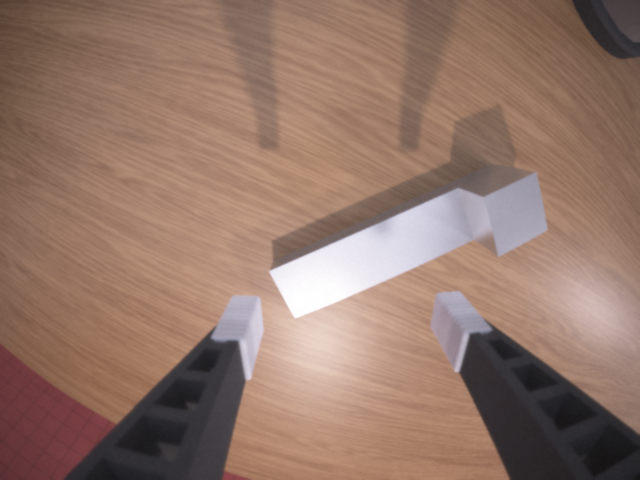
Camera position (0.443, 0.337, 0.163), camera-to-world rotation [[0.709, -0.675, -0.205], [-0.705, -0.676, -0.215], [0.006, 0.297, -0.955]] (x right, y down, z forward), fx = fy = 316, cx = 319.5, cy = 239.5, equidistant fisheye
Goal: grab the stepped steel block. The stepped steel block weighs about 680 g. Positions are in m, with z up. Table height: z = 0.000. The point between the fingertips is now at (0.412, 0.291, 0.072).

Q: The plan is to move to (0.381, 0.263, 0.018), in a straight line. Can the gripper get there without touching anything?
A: Yes

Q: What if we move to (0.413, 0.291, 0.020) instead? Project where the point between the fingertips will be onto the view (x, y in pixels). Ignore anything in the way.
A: (340, 257)

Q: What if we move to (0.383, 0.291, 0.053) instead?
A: (293, 332)

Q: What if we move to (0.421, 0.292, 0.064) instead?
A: (364, 286)
